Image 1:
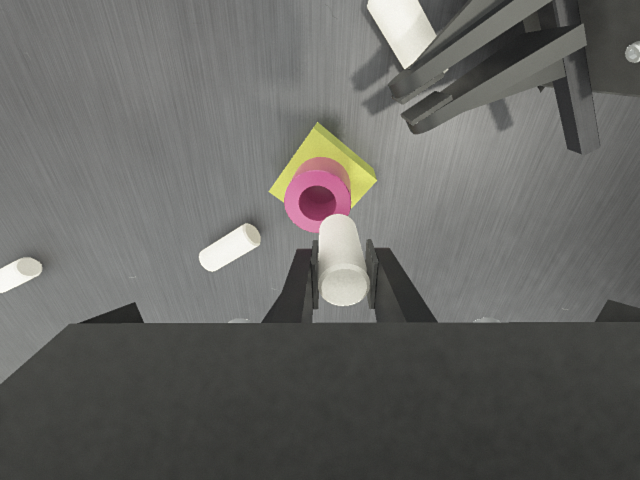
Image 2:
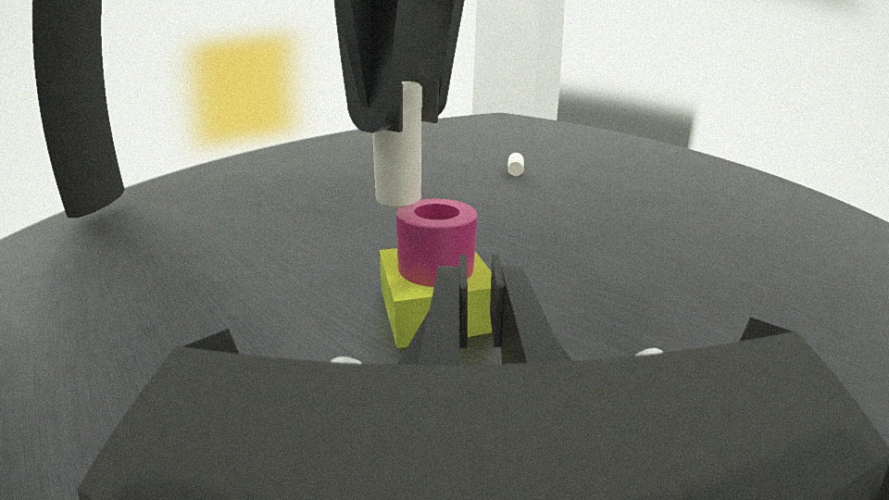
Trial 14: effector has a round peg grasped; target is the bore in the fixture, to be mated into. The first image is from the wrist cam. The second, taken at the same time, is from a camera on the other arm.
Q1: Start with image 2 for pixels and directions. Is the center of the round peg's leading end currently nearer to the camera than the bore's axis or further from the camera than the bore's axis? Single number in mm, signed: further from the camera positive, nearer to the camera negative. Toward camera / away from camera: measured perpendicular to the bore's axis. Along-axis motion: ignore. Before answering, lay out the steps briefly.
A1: Image 2: tip at [398, 199], bore at [436, 211]
Image 1: tip at [337, 230], bore at [317, 203]
Let g be the gap along the axis, d the offset away from image 2's camera, and s the offset to the right in image 2
s ≈ -14.1 mm
In image 2 it looks 4.1 mm out along the axis: 0.94 g + 0.35 d + 0.02 s = 4.1
In image 1 it looks 11.5 mm across the axis (right is positive): -0.61 d - 0.8 s = 11.5
Solving: g = 4.8 mm, d = -0.4 mm
So: -0.4
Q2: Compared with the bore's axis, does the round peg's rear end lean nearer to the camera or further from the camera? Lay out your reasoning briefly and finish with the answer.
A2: If it were straight, the round peg would be seen about 71° from end-on
It's seen about 66° from end-on
Its rear end leans 71 - 66 = 5° nearer to the camera, so its tip points further from the camera
So: Nearer
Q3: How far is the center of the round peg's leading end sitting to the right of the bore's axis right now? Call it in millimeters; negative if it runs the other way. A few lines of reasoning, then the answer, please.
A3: Tip at [398, 199], bore at [436, 211]
Gap along the axis ≈ 4.8 mm
Pushed straight in, it lands at [398, 212]
Its miss has a component of 38.1 px to the left
Scale that way ≈ 2.7 px/mm
Offset = 38.1 / 2.7 = 14.1 mm
So: -14.1
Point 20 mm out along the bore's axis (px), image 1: [312, 224]
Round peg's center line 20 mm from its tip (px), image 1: [340, 252]
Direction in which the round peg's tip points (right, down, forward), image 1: [0.01, -0.46, 0.89]
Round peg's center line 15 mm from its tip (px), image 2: [397, 160]
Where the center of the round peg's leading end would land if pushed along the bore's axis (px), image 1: [338, 225]
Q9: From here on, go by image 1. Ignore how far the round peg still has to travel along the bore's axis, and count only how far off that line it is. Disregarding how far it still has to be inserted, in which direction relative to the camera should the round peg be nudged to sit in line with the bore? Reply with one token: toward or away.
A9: toward
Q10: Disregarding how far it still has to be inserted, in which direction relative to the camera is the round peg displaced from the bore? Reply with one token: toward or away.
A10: away
